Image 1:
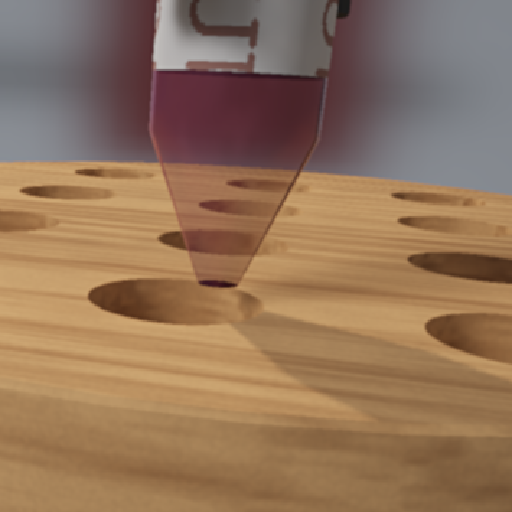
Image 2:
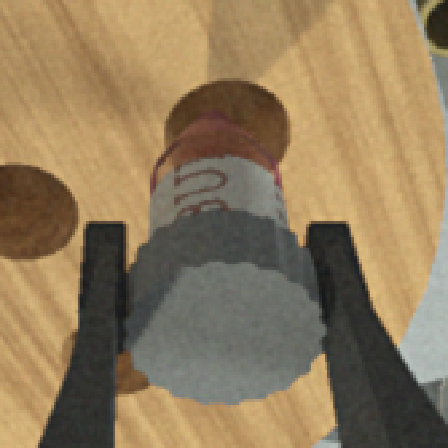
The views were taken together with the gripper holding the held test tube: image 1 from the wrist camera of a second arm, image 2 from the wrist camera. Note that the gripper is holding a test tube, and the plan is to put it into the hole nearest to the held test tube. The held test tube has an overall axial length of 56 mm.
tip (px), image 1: [217, 284]
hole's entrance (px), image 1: [175, 299]
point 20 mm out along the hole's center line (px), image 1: [187, 153]
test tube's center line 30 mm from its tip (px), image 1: [241, 52]
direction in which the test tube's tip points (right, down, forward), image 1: [-0.05, 0.94, 0.33]
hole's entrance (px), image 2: [227, 136]
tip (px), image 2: [212, 122]
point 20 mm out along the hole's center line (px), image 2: [236, 196]
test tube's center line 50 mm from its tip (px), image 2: [222, 308]
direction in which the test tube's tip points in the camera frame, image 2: [0.03, -0.58, 0.81]
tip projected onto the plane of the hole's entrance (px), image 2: [211, 115]
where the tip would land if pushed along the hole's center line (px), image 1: [216, 302]

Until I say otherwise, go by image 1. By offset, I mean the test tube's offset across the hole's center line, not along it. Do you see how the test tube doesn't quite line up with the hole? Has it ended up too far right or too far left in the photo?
It's ended up too far right.

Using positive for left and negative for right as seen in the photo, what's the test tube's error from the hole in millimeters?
-5.7 mm

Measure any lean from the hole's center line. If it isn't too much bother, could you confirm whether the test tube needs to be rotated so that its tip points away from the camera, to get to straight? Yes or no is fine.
Yes

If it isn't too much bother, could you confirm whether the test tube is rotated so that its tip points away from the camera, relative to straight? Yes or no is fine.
No

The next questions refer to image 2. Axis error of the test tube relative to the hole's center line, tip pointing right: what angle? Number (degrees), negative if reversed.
2

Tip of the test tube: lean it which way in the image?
Left
